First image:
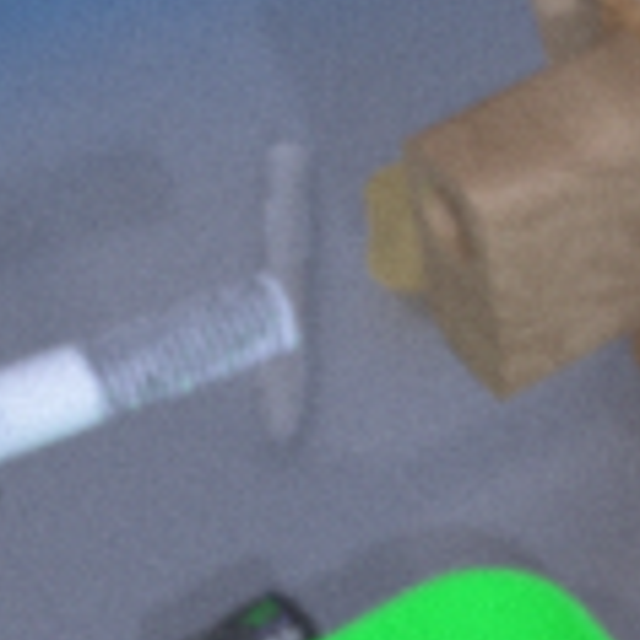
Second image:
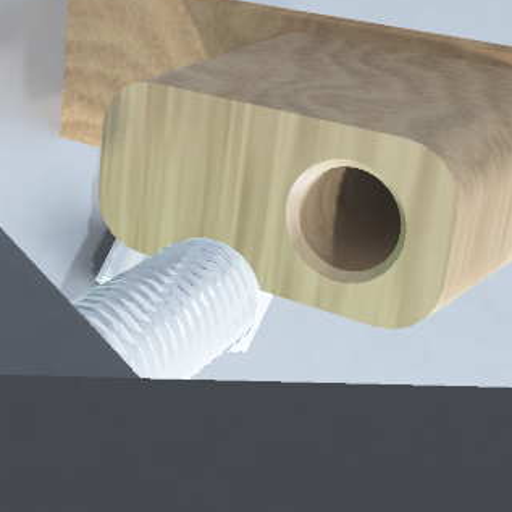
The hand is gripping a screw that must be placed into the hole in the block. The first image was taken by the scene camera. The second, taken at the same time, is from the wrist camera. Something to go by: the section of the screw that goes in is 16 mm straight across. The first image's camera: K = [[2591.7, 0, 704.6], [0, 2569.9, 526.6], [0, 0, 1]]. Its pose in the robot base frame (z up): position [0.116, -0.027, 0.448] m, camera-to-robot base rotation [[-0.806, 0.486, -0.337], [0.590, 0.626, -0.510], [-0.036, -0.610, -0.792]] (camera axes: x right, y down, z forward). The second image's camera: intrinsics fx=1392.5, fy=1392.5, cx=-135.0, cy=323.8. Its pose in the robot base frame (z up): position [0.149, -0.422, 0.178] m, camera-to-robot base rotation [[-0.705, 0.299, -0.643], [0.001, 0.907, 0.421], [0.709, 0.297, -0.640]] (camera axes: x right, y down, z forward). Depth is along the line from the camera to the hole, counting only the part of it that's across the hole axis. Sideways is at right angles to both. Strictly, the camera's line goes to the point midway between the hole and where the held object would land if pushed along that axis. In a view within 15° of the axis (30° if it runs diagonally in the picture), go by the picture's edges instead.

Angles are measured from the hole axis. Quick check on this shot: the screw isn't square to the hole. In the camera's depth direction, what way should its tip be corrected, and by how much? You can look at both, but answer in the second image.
Toward the camera, 8°
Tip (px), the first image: x=278, y=311
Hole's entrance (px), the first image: x=447, y=223
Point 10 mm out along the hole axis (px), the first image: x=403, y=246
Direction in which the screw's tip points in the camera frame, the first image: [0.84, -0.37, 0.41]
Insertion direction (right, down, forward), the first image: [0.81, -0.49, 0.34]
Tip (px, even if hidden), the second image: x=206, y=293
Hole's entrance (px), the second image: x=343, y=221
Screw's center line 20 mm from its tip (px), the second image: x=137, y=337
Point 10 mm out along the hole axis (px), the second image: x=310, y=239
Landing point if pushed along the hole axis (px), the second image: x=343, y=221
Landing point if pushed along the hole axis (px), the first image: x=447, y=223

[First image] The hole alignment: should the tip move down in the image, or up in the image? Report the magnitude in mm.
0 mm
